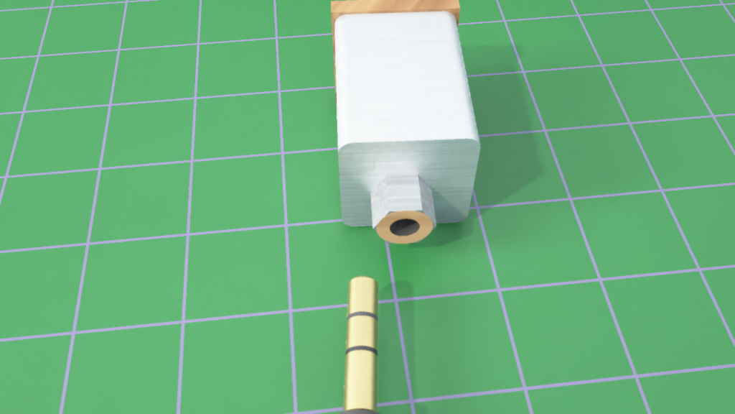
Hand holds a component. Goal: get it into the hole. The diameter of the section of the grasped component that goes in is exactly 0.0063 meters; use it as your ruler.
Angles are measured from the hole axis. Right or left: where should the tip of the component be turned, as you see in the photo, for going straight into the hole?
left

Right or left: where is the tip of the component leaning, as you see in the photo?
right

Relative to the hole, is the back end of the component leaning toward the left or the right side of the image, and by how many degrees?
Toward the left side, 3.7 degrees

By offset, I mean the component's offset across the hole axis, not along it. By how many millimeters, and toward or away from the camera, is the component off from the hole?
2 mm away from the camera.

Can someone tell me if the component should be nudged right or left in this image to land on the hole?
It should be nudged right.
